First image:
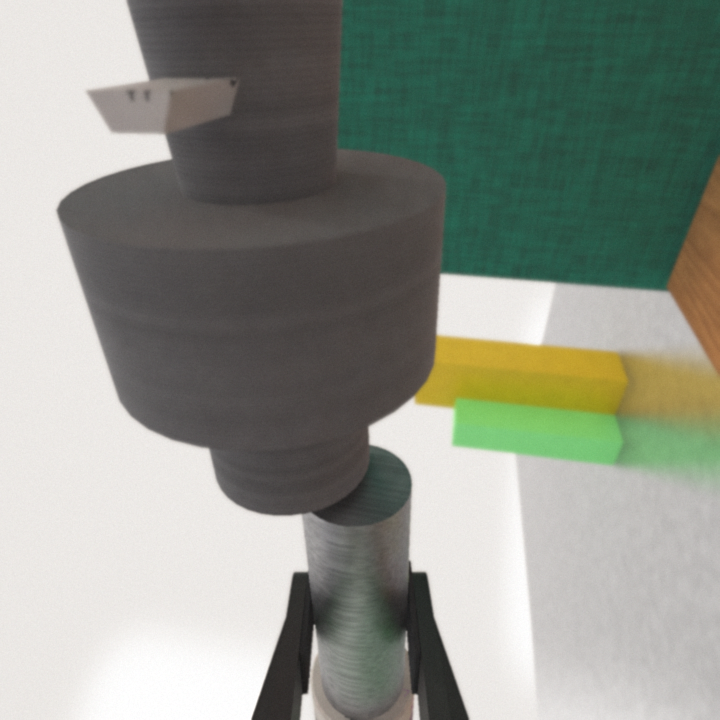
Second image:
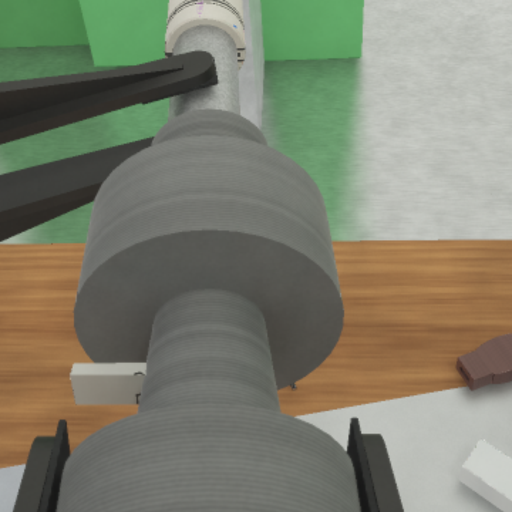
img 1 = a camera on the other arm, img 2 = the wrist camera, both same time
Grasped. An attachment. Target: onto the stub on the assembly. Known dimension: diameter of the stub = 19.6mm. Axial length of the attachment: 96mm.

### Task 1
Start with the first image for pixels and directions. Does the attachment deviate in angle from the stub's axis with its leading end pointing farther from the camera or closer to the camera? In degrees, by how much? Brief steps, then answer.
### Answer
If it were straight, the attachment would be seen about 48° from end-on
It's seen about 48° from end-on
Its tail end leans 48 - 48 = 0°
Final answer: 0 degrees
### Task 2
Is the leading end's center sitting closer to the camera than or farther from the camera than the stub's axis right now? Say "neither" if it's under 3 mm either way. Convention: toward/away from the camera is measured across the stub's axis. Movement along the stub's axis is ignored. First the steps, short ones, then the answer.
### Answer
The first image: leading end at [293, 457], stub at [355, 481]
The second image: leading end at [209, 156], stub at [203, 190]
Let g be the gap along the axis, d the offset away from the first image's camera, and s the offset to the right in the first image
s ≈ -10.4 mm
In the first image it looks 4.6 mm out along the axis: 0.7 g + 0.71 d + 0.06 s = 4.6
In the second image it looks -7.7 mm out along the axis: 0.67 g - 0.29 d + 0.69 s = -7.7
Solving: g = 1.7 mm, d = 5.7 mm
Final answer: farther
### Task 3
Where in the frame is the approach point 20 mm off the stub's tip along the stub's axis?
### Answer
[351, 386]
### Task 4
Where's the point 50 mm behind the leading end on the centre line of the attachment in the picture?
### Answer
[257, 164]
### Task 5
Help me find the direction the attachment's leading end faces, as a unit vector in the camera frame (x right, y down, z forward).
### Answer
[0.02, 0.85, 0.53]
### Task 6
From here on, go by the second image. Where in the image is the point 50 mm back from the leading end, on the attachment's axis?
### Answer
[209, 337]
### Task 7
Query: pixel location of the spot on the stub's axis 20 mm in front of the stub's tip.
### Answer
[203, 251]
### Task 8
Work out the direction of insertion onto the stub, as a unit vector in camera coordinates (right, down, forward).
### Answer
[-0.02, -0.62, 0.79]
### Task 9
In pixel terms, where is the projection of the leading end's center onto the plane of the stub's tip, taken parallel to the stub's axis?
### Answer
[209, 152]
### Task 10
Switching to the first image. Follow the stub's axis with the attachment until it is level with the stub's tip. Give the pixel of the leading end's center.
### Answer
[294, 464]
